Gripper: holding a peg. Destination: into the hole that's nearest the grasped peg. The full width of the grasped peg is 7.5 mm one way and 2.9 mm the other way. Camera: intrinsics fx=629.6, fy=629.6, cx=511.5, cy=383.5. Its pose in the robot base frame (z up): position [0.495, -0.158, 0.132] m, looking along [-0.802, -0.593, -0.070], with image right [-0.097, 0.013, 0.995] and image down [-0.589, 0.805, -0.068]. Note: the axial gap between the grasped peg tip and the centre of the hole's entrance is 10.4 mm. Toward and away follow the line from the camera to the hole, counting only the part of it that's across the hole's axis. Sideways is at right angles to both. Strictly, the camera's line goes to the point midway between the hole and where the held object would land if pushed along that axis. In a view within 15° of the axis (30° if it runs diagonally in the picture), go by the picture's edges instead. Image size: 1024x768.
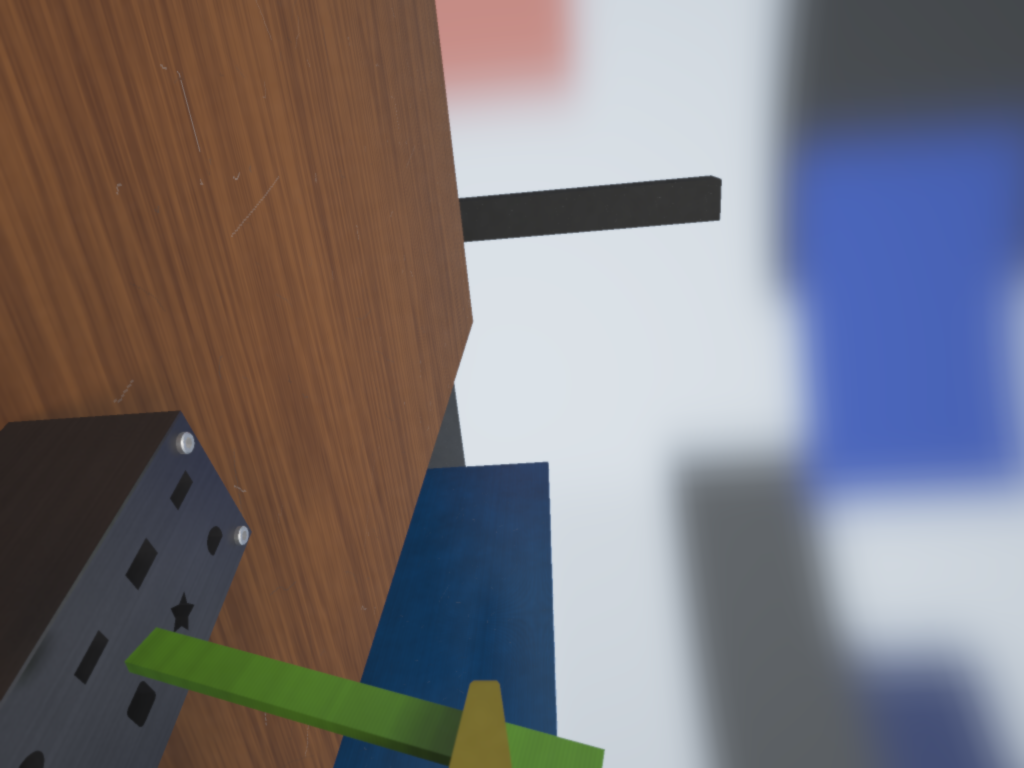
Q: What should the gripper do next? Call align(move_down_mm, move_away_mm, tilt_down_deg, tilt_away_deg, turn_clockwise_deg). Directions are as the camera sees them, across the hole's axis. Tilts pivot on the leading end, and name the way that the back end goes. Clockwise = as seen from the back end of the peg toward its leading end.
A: align(1.0, 1.1, -14, 5, -11)
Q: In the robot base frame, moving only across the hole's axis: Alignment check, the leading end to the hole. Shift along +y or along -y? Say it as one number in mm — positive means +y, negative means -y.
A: 1
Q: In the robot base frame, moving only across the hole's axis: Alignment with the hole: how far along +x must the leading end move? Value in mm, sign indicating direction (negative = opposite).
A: -1
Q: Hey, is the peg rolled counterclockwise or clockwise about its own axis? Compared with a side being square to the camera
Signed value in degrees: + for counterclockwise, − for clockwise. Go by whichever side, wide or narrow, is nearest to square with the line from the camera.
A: -28.9
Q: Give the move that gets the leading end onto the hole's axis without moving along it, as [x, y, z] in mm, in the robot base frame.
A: [-1.3, 0.7, 0.0]
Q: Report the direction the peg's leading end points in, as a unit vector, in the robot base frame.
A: [-0.02, -0.26, -0.97]
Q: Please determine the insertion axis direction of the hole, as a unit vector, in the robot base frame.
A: [0.00, 0.00, -1.00]
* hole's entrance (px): [92, 656]
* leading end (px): [143, 649]
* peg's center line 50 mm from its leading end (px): [395, 720]
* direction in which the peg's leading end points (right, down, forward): [-0.96, -0.13, 0.24]
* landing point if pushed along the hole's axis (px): [89, 651]
